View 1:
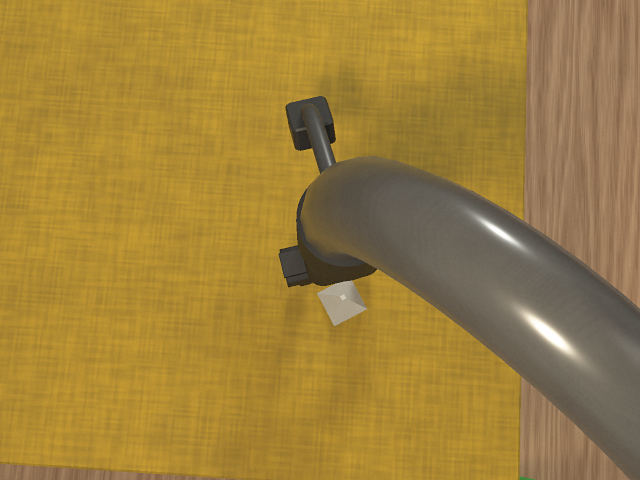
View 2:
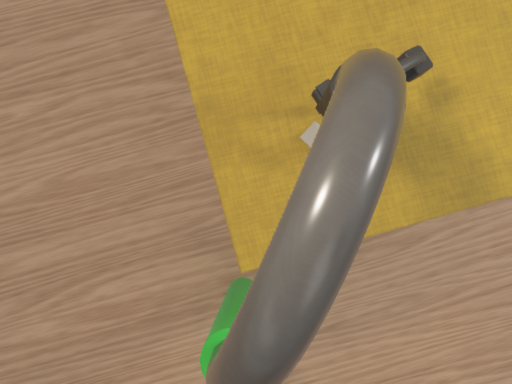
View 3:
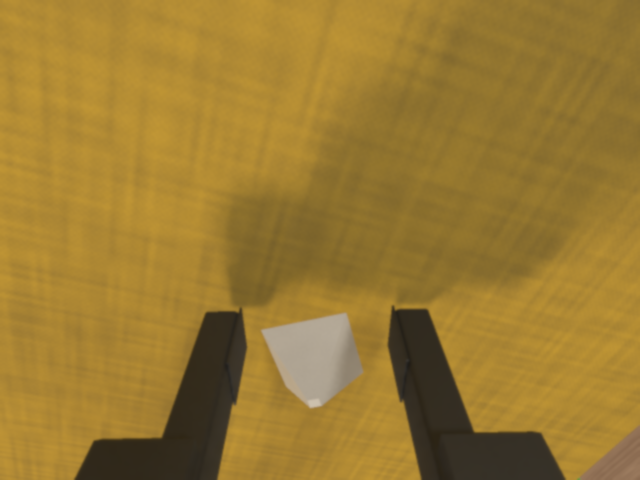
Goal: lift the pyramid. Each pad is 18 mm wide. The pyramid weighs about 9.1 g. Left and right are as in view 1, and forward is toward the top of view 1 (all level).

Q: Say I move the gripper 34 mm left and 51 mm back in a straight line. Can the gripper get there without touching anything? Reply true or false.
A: false
